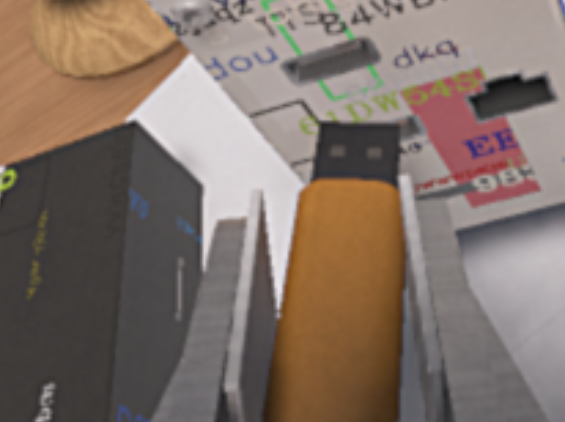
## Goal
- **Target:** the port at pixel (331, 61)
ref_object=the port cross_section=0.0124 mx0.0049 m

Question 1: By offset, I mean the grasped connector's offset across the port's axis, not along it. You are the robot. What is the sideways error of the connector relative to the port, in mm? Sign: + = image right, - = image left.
+4 mm

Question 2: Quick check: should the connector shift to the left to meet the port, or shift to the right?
It should shift to the left.

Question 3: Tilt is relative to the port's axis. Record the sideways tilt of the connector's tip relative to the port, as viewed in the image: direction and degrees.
Right, 9°

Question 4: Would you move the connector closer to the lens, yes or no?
Yes

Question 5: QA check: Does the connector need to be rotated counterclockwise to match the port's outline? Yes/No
Yes

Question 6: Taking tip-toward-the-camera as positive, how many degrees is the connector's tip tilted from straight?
-6 degrees
